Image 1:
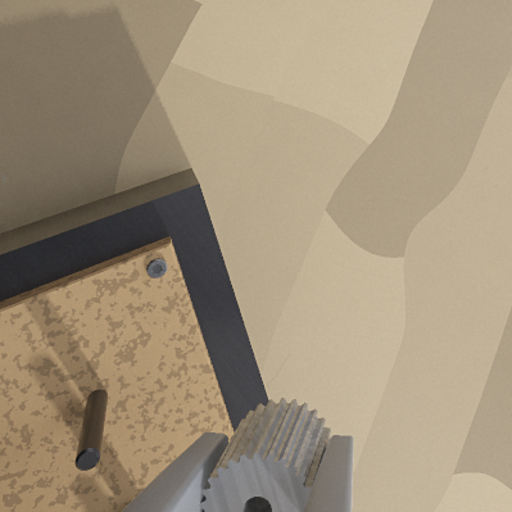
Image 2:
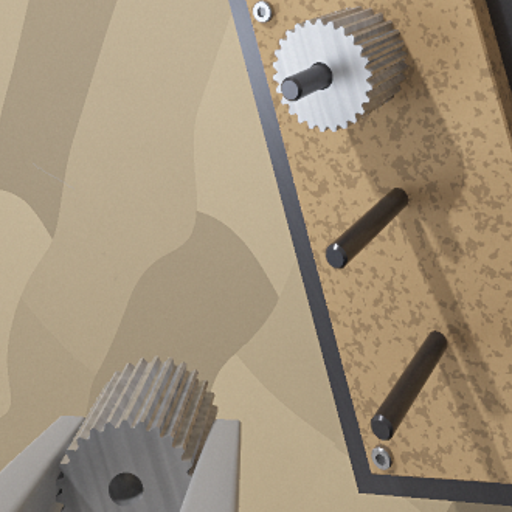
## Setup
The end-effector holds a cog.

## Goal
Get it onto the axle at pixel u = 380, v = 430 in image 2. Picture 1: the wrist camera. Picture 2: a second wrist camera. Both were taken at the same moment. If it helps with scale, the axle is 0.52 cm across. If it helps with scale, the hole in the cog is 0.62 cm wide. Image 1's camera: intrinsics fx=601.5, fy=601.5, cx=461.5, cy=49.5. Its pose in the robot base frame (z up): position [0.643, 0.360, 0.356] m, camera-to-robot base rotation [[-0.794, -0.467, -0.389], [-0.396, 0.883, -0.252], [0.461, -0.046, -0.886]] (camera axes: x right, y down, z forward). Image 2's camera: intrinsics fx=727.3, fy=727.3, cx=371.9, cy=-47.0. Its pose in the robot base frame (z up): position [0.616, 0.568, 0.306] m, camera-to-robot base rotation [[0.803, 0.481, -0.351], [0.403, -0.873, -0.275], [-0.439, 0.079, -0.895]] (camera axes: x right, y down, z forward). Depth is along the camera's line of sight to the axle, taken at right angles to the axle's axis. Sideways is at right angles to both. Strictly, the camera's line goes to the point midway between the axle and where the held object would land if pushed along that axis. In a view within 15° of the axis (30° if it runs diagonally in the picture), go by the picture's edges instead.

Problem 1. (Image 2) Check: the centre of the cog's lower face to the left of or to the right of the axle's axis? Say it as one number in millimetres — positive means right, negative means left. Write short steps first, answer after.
Leading end at (157, 416), axle at (380, 430)
Gap along the axis ≈ 16.6 mm
Pushed straight on, it lands at (209, 368)
Its miss has a component of 171.1 px left
Scale that way ≈ 5.0 px/mm
Offset = 171.1 / 5.0 = 34.2 mm
Answer: -34.2

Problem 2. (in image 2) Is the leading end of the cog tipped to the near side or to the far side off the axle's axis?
Far side

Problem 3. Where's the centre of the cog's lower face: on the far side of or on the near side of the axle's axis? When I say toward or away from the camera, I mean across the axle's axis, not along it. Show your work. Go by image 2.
Image 2: leading end at (157, 416), axle at (380, 430)
Image 1: leading end at (283, 447), axle at (87, 460)
Let g be the gap along the axis, d the offset away from image 2's camera, and s the offset to the right in image 2
s ≈ -34.2 mm
In image 2 it looks 26.1 mm out along the axis: 0.7 g + 0.7 d + 0.1 s = 26.1
In image 1 it looks 3.2 mm out along the axis: 0.47 g - 0.77 d - 0.44 s = 3.2
Solving: g = 16.6 mm, d = 25.5 mm
Answer: Far side

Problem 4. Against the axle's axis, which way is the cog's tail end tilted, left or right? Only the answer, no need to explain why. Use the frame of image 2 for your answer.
Right
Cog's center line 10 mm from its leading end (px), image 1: (271, 477)
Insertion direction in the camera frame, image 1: [-0.46, 0.05, 0.89]
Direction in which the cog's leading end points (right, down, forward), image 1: [-0.01, -0.02, 1.00]
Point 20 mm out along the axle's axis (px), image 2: (331, 506)
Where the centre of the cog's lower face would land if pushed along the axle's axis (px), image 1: (271, 414)
